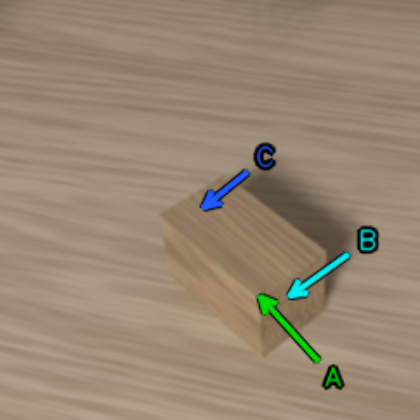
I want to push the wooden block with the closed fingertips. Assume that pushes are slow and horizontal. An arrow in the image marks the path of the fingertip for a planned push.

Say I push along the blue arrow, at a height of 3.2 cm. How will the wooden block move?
It slides, and turns counterclockwise by about 15° (seen from above).
